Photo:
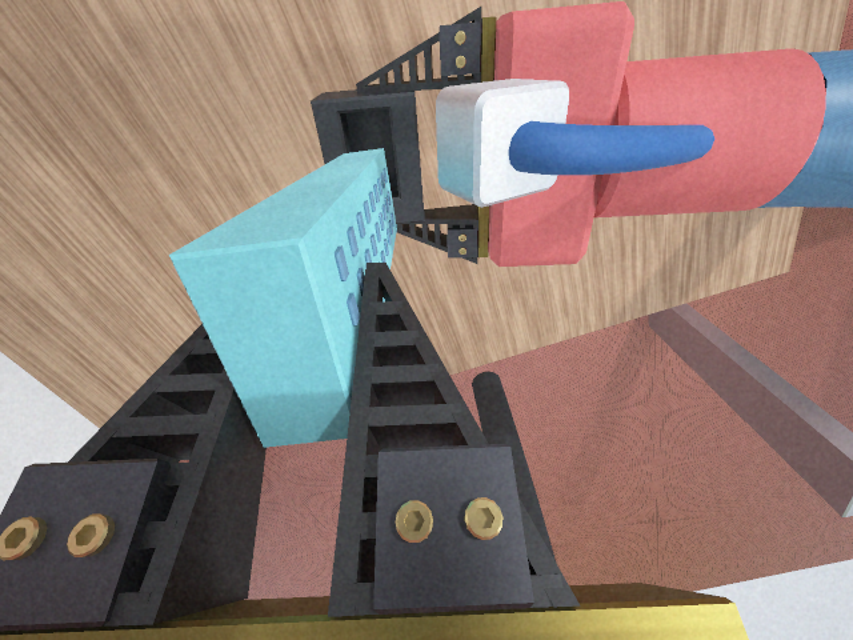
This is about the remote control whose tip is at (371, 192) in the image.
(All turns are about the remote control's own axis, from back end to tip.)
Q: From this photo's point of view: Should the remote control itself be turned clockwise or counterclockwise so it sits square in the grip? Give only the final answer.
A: clockwise
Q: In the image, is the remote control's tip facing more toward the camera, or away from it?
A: away
